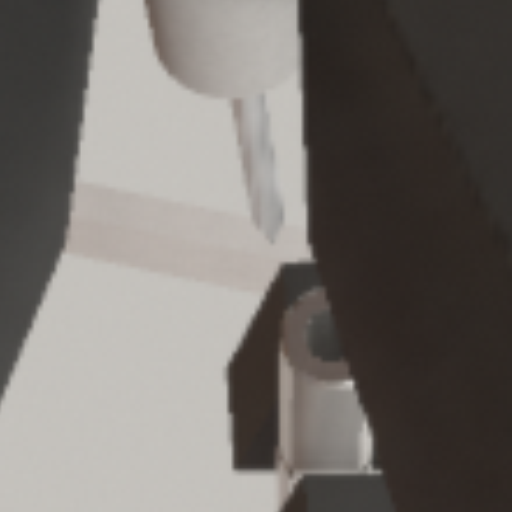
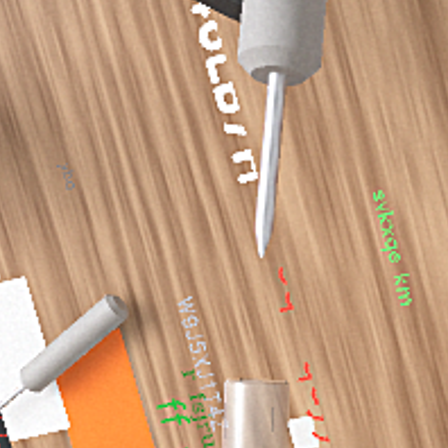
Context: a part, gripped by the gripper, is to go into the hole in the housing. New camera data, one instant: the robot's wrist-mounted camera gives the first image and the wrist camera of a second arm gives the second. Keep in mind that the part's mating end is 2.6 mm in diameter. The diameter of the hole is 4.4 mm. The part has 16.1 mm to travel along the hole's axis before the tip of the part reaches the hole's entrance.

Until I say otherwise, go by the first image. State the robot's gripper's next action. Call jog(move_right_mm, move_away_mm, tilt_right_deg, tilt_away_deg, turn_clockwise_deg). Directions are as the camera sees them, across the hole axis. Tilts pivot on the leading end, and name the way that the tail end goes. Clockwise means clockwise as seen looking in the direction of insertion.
jog(4.9, 0.6, 6, -3, 0)
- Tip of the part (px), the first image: (272, 241)
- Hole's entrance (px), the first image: (331, 335)
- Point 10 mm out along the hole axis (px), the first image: (335, 275)
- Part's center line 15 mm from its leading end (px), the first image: (253, 128)
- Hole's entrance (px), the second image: (257, 379)
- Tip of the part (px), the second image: (261, 258)
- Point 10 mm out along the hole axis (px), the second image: (259, 301)
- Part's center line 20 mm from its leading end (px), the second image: (274, 114)
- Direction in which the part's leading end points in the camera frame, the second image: [-0.09, 0.99, -0.15]
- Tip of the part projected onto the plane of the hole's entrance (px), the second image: (258, 379)
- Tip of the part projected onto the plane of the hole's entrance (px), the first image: (271, 339)
